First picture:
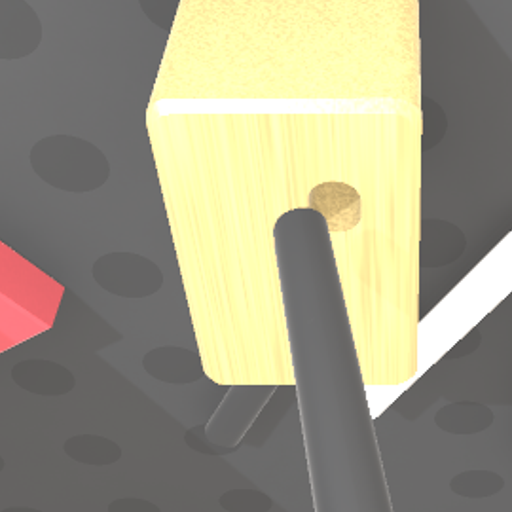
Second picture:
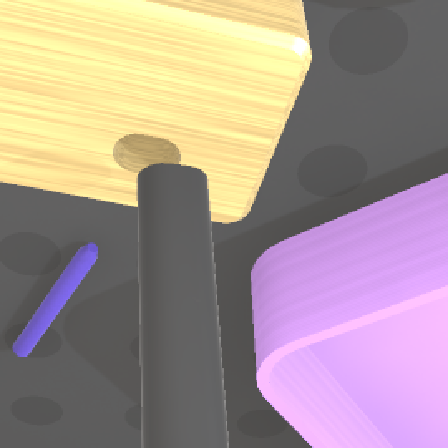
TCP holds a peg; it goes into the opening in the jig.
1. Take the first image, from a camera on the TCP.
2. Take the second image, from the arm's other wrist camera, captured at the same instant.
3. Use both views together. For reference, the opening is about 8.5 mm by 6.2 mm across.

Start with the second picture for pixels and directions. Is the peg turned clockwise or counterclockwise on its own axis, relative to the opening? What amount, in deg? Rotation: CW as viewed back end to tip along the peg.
Clockwise, 2 degrees

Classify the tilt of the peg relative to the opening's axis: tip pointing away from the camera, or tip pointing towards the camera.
Towards

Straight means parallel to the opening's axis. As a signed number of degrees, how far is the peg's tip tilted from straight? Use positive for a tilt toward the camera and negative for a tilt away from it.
+13°

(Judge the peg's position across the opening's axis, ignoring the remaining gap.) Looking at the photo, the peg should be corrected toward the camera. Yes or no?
No

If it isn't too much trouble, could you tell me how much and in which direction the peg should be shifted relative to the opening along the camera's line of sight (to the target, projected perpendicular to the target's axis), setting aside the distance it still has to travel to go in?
2.7 mm away from the camera

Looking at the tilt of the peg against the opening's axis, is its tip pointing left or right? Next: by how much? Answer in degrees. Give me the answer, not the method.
Left, 4 degrees

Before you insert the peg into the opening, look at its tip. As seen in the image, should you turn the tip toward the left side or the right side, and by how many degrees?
The right side, 4 degrees

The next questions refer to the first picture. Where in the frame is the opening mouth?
[334, 207]

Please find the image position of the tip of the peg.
[301, 237]

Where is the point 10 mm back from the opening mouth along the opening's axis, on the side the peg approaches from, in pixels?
[330, 272]

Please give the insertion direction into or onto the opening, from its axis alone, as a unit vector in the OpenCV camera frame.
[0.00, -0.67, 0.74]

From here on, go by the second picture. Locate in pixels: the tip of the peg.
[172, 179]

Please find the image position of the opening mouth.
[146, 155]

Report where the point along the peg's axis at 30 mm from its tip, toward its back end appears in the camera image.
[185, 436]

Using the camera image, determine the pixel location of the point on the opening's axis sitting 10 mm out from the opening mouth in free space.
[142, 211]

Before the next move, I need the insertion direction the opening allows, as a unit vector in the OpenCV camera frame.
[0.00, -0.67, 0.74]

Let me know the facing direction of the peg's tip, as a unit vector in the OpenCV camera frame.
[-0.06, -0.82, 0.57]

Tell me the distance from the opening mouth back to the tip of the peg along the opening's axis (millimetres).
7.3 mm

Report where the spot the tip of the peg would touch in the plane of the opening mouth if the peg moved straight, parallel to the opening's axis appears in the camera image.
[173, 139]

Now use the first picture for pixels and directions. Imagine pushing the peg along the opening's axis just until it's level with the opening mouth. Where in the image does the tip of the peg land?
[305, 191]

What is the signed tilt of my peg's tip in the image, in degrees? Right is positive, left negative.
-11°

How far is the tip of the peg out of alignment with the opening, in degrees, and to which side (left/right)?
11 degrees, left
